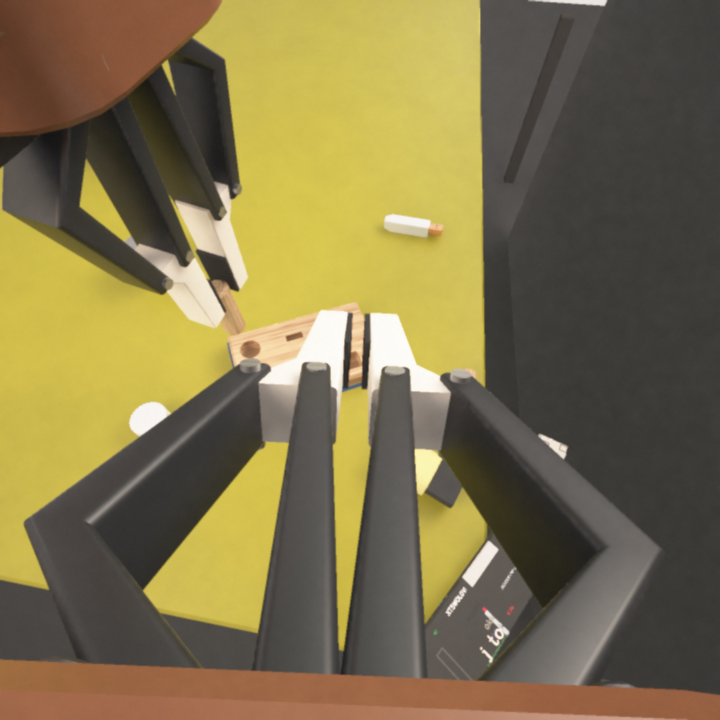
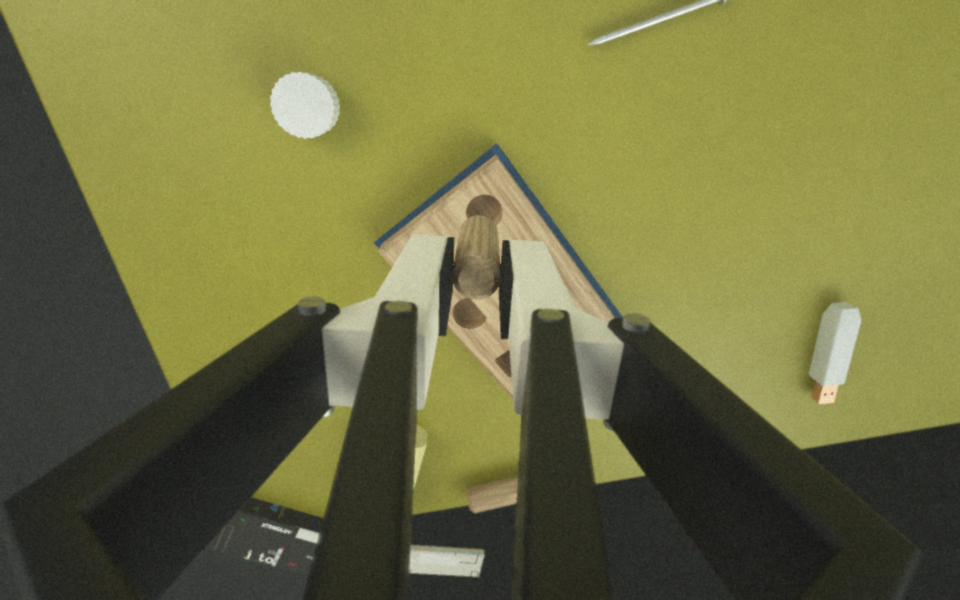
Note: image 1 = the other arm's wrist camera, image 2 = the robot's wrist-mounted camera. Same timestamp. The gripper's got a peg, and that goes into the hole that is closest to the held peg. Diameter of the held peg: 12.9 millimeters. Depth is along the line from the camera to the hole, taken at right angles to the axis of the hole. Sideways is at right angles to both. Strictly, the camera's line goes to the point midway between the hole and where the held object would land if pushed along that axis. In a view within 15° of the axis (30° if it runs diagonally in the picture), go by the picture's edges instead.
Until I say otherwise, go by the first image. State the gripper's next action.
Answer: Move the peg 3.1 mm to the right and 1.2 mm away from the viewer. Then slide it straight in.

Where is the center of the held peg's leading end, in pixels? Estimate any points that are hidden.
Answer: x=235, y=327

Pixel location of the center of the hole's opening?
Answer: x=250, y=349

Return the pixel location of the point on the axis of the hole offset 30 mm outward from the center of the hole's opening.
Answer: x=239, y=324

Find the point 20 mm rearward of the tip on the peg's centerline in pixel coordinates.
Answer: x=226, y=309

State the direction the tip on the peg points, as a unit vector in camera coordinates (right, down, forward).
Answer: [-0.02, 0.45, 0.89]

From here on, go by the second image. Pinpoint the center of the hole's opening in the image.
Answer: x=484, y=212

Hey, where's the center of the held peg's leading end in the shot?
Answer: x=478, y=233

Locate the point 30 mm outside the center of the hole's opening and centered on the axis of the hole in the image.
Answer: x=488, y=237

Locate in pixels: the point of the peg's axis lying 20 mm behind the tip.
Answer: x=477, y=253

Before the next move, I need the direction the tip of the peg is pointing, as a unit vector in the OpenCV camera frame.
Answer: [0.01, -0.43, 0.90]

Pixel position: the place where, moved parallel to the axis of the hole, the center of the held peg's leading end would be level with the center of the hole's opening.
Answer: x=476, y=209

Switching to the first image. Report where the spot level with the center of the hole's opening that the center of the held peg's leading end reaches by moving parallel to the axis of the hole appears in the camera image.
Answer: x=246, y=352
